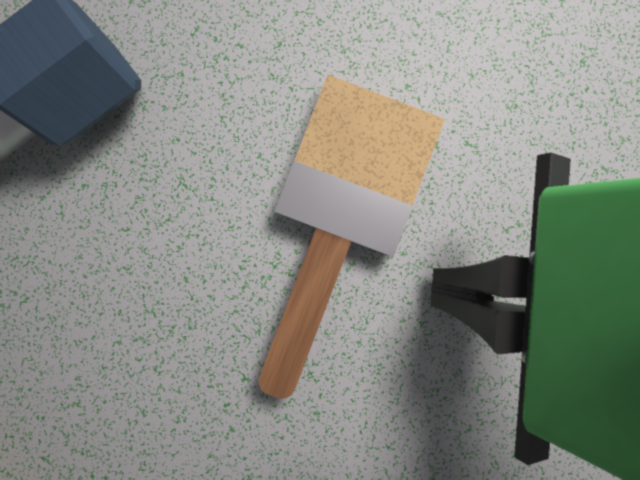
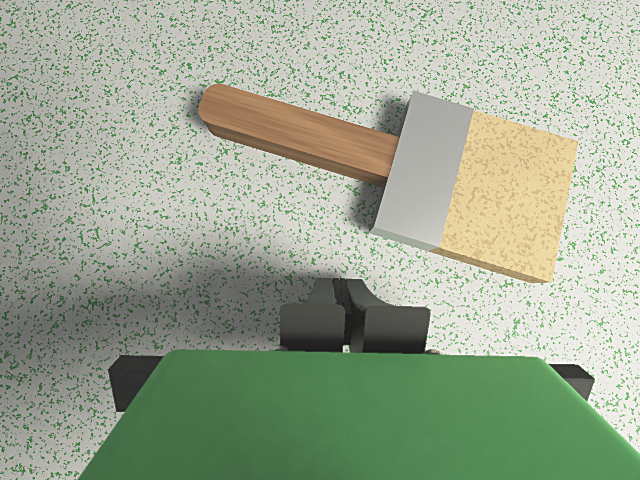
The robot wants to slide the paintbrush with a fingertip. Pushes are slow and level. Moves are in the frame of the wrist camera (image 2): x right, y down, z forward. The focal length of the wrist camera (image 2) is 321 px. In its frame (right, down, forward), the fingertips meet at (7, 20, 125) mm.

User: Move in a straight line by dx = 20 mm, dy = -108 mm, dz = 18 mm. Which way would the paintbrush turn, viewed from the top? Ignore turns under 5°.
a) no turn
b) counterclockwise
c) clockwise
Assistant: c

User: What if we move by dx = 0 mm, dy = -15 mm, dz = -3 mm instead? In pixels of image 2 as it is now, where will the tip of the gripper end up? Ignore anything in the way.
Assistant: (338, 253)
